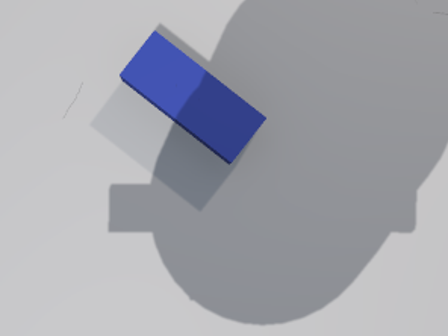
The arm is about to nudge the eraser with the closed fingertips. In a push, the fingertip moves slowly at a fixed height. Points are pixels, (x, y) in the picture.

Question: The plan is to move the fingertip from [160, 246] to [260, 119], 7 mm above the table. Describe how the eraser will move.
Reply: It slides, and turns counterclockwise by about 35° (seen from above).
